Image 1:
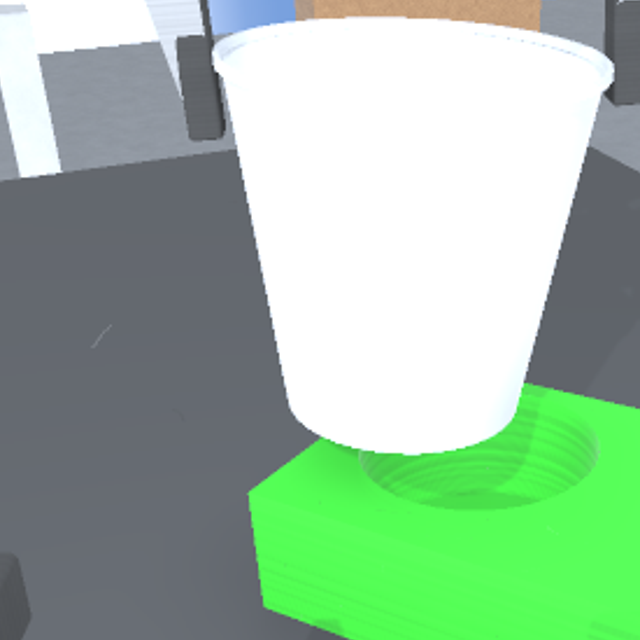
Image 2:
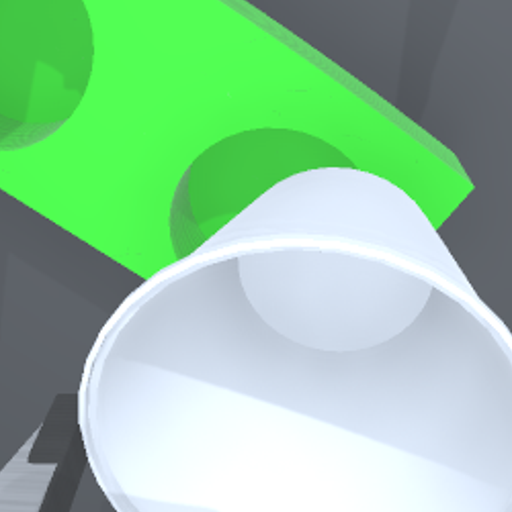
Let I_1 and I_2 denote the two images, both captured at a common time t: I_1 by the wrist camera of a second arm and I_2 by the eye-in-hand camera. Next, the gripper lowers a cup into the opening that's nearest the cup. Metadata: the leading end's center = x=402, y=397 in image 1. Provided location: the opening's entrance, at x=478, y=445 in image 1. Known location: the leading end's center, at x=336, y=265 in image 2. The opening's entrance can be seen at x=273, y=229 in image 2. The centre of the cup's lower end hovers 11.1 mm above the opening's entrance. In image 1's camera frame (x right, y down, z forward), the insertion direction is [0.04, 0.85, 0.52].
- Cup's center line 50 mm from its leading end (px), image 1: x=409, y=180
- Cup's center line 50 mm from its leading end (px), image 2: x=319, y=375
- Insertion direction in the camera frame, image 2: [0.02, -0.54, 0.84]
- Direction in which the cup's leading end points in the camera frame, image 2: [0.10, -0.53, 0.84]
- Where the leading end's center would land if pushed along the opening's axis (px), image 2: x=335, y=248
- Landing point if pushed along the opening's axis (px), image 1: x=405, y=439
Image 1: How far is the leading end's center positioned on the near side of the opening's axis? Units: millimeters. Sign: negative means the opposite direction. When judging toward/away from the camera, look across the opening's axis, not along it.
-3.9
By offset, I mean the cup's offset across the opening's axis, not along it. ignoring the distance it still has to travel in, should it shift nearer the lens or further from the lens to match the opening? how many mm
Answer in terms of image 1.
nearer the lens, 3.9 mm
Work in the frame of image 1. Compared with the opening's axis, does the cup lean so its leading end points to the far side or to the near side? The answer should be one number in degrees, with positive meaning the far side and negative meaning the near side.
-0.2
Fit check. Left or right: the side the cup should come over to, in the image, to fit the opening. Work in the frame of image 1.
Right
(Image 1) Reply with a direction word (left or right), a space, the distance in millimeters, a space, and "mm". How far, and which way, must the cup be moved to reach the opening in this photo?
right 17.0 mm
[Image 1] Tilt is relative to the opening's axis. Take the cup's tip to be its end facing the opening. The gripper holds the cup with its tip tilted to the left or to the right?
The tip is tilted to the left.
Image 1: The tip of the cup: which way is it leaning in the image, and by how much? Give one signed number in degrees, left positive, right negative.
4.4°
